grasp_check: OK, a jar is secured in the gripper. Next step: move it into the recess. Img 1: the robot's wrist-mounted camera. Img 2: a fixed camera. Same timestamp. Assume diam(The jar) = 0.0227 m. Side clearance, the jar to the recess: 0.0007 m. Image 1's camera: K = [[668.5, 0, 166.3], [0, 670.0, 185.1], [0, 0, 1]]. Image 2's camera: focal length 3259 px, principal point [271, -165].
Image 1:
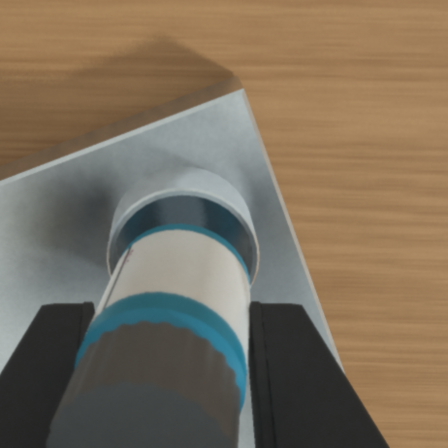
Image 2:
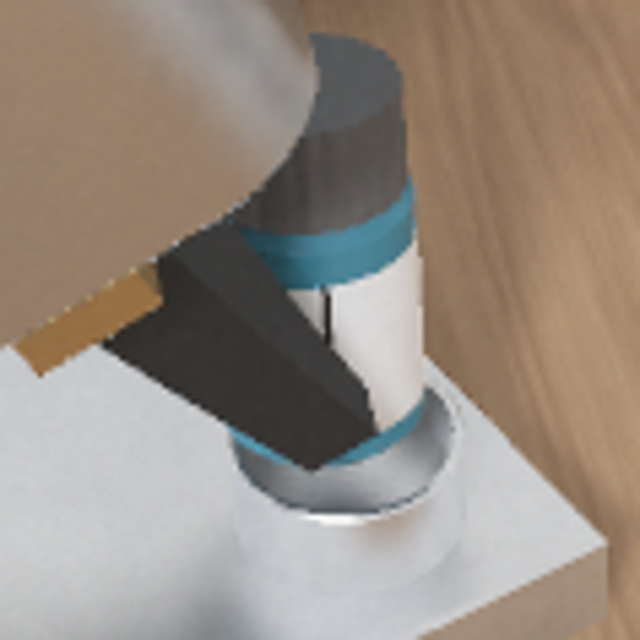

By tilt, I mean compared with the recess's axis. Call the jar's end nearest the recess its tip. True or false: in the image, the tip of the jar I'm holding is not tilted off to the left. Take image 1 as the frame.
True

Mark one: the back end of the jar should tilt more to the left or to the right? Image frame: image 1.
right

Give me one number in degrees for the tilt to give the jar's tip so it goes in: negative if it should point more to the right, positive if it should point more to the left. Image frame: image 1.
+8°

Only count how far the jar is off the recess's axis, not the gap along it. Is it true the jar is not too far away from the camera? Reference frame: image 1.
No
